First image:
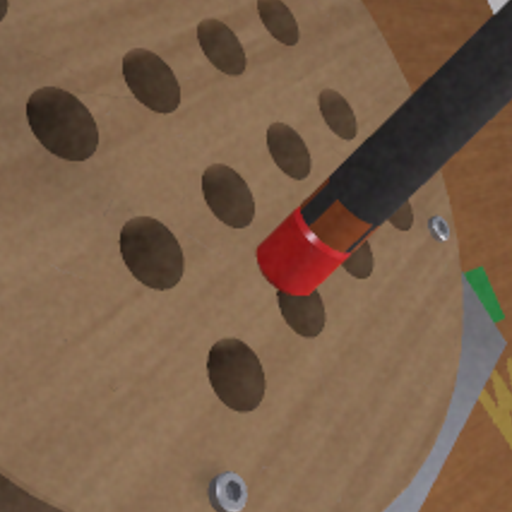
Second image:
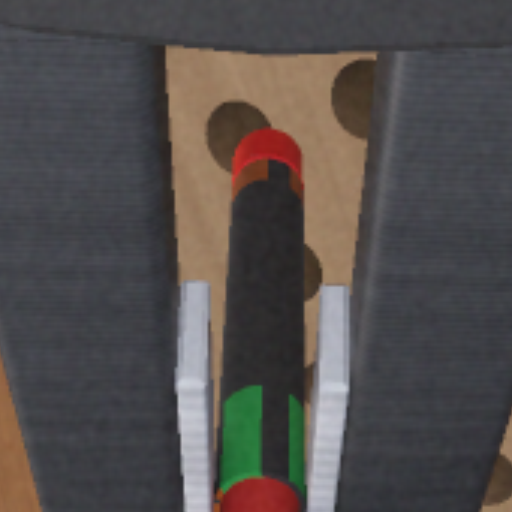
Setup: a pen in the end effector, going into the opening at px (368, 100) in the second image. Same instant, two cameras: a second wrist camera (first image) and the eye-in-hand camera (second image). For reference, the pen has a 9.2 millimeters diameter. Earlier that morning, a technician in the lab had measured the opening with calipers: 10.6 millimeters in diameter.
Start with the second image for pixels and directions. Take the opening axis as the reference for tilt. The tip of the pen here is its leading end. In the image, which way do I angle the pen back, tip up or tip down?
Tip down
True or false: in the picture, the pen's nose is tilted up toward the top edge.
True
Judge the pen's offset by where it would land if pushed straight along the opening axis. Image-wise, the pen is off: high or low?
Low
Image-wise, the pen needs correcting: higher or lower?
Higher
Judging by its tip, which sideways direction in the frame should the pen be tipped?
Right
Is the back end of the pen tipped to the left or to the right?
right
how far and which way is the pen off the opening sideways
9.5 mm left
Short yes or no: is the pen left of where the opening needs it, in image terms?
Yes
